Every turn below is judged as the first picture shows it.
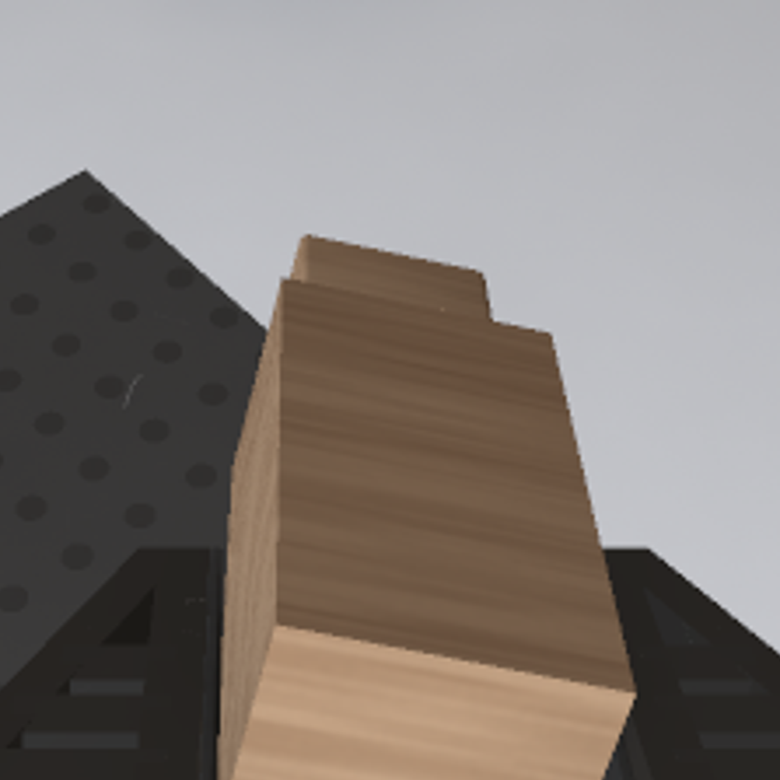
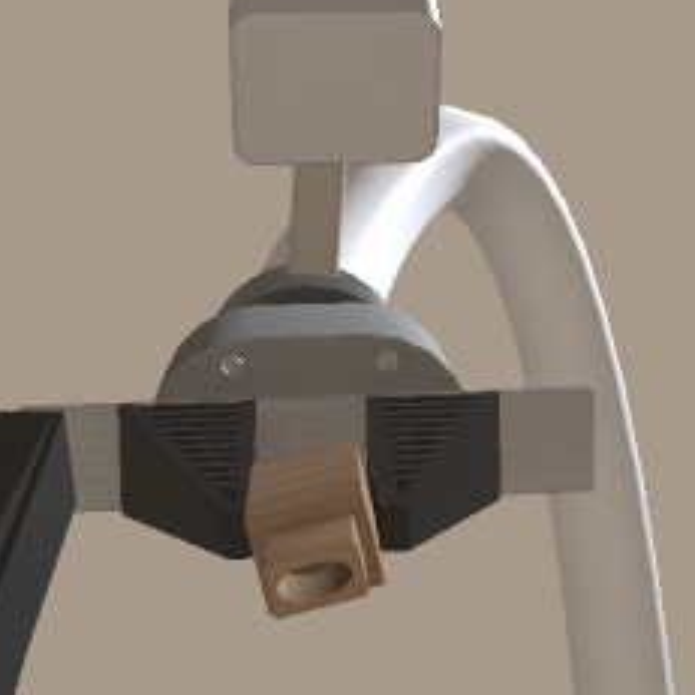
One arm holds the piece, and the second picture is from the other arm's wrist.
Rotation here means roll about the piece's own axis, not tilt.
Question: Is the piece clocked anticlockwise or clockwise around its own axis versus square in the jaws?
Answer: clockwise
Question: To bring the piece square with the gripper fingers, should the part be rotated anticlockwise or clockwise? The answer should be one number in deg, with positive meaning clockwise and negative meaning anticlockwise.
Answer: -13
